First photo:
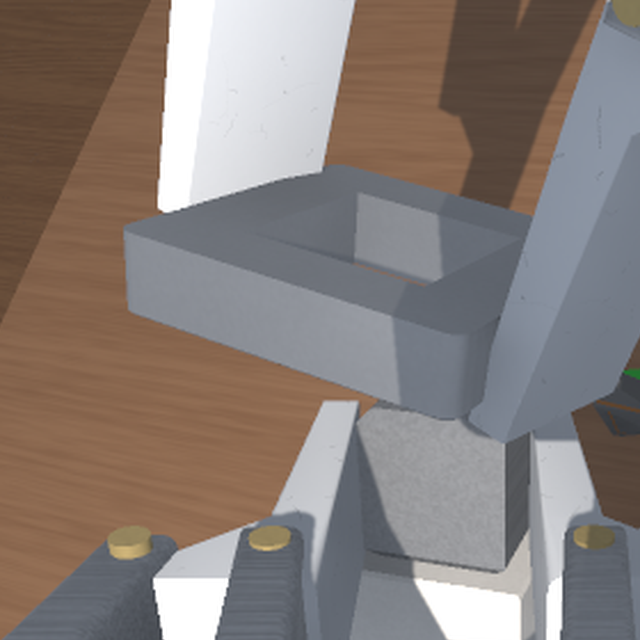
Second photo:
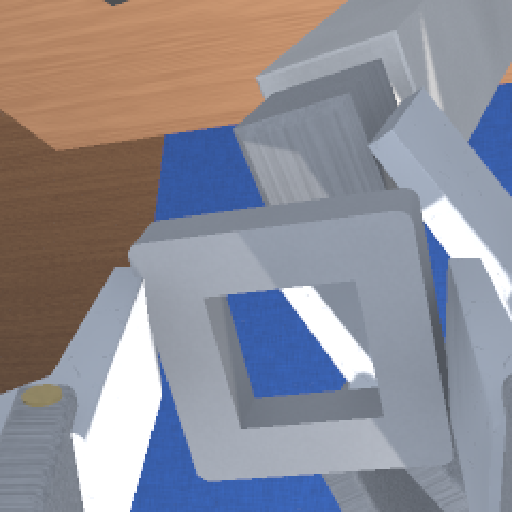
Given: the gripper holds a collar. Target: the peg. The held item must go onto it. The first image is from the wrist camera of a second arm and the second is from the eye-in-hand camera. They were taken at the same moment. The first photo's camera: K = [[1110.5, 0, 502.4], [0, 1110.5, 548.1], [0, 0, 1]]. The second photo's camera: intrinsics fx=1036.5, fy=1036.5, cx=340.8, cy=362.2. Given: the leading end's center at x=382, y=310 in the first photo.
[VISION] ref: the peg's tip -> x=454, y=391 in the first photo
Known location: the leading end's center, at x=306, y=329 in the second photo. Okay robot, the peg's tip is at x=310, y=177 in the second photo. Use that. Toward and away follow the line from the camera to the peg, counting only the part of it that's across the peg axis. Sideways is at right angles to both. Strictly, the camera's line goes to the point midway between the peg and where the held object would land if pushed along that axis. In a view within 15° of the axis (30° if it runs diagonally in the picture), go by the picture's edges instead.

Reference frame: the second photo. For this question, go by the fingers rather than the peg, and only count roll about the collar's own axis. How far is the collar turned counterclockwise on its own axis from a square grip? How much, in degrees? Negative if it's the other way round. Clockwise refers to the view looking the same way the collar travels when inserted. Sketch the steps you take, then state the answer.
Across its leading end, its midline runs from x=181, y=342 to x=439, y=315
Square in the fingers, that would run from x=177, y=321 to x=441, y=337
So it's rolled about 10° counterclockwise
Final answer: 10

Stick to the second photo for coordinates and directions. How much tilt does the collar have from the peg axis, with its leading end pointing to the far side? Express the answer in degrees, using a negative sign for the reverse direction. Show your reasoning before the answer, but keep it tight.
If it were straight, the collar would be seen about 35° from end-on
It's seen about 30° from end-on
Its tail end leans 35 - 30 = 5° to the near side, so its leading end points to the far side
Final answer: 5

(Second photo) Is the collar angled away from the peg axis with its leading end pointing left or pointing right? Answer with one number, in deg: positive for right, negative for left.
-5

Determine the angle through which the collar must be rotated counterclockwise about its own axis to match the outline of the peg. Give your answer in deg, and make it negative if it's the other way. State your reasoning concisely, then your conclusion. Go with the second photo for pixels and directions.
Across its leading end, its midline runs from x=181, y=342 to x=439, y=315
Matched to the peg, that would run from x=189, y=361 to x=434, y=294
So it's rolled about 10° clockwise
Final answer: 10

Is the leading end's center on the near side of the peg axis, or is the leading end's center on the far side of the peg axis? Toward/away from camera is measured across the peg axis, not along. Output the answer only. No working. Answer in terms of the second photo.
far side

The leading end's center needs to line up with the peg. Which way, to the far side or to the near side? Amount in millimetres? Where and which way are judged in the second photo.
13.2 mm to the near side
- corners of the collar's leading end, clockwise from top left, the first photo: x=119, y=310, x=334, y=229, x=609, y=311, x=452, y=426
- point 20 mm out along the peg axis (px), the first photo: x=451, y=254
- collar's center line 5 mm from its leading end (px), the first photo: x=385, y=271
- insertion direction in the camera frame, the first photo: [-0.01, 0.87, 0.50]
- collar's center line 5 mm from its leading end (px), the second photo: x=300, y=344
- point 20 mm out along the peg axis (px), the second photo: x=269, y=225
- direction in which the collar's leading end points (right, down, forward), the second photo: [0.16, -0.50, 0.85]
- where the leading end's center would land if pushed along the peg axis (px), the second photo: x=338, y=280
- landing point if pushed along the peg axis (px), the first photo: x=389, y=442

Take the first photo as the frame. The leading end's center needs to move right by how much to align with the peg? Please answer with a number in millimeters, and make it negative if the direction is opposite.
9.2
